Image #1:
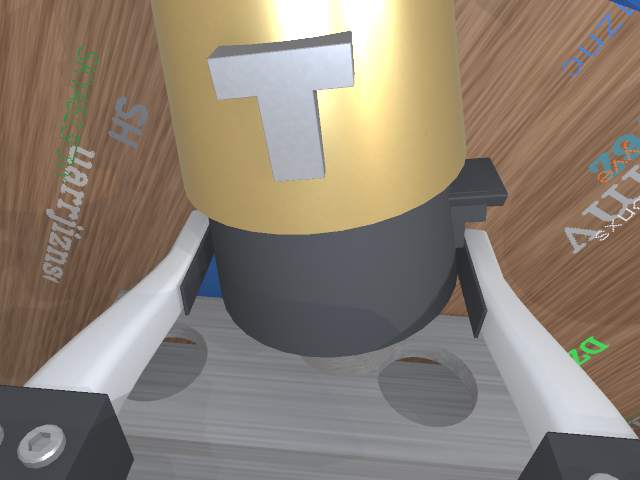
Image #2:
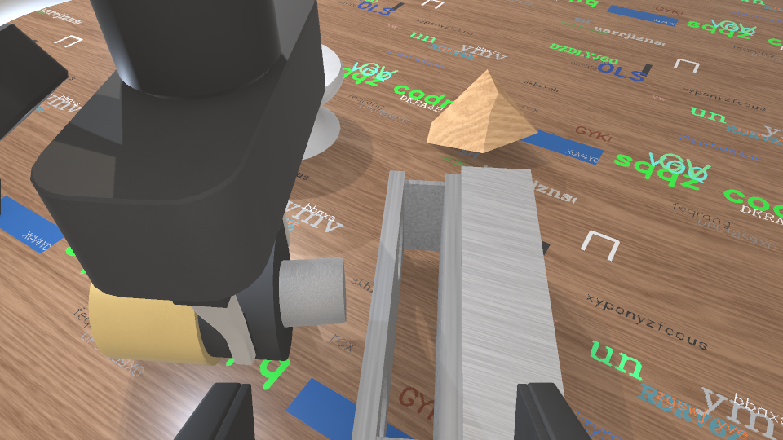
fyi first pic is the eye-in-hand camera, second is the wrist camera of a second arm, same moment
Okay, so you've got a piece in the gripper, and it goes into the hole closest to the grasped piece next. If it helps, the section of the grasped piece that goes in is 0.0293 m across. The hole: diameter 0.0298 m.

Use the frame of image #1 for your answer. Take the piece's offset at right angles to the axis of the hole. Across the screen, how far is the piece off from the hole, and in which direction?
25.2 mm to the left
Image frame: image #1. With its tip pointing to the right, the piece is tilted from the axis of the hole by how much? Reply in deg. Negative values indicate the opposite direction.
+9
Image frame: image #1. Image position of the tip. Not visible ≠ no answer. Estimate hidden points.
(346, 335)
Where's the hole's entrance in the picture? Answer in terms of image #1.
(427, 381)
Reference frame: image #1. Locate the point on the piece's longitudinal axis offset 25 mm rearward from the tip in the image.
(337, 268)
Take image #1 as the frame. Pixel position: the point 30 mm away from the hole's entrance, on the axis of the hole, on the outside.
(447, 310)
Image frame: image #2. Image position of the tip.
(344, 290)
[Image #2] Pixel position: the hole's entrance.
(385, 248)
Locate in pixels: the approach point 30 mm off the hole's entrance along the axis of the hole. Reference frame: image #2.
(322, 244)
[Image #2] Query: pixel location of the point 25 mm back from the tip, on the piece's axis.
(287, 293)
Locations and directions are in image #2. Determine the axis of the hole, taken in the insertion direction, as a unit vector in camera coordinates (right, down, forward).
[1.00, 0.06, -0.06]
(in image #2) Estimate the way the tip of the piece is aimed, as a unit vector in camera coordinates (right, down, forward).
[1.00, -0.05, 0.05]
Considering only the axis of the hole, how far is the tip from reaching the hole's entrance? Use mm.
15.7 mm
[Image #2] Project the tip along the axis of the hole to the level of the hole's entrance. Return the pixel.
(379, 292)
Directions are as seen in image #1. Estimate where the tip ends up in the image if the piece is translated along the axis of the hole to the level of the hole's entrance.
(342, 370)
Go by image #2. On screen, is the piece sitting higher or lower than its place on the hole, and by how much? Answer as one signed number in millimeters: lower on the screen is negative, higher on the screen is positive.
-20.2 mm
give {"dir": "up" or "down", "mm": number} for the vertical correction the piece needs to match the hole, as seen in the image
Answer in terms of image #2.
{"dir": "up", "mm": 20.2}
